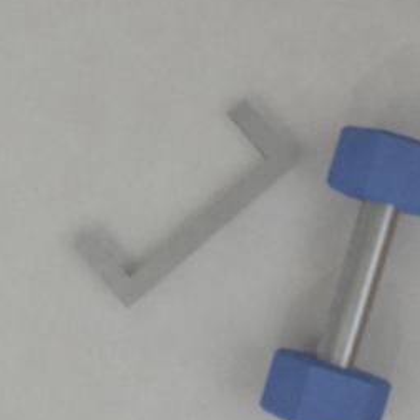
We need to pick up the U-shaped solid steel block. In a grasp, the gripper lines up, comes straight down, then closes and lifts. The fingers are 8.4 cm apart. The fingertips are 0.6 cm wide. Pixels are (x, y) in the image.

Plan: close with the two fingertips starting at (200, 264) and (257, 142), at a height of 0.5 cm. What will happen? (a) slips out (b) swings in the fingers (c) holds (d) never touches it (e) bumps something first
e
